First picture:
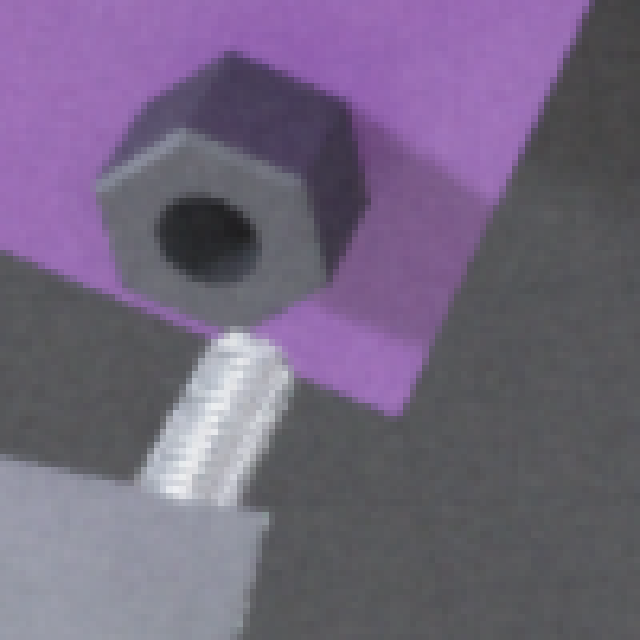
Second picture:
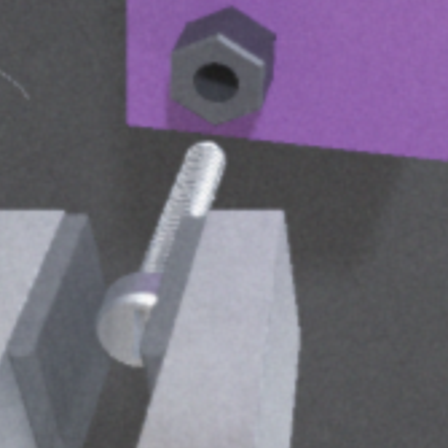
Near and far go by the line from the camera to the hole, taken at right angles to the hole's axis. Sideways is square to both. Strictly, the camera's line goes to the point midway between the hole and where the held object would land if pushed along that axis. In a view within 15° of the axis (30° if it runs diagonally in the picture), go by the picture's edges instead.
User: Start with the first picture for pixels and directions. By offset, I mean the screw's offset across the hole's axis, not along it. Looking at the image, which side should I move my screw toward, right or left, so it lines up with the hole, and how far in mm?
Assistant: Left, 4.2 mm
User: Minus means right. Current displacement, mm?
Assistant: -4.2 mm
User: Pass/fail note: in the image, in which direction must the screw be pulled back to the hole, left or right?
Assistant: Left
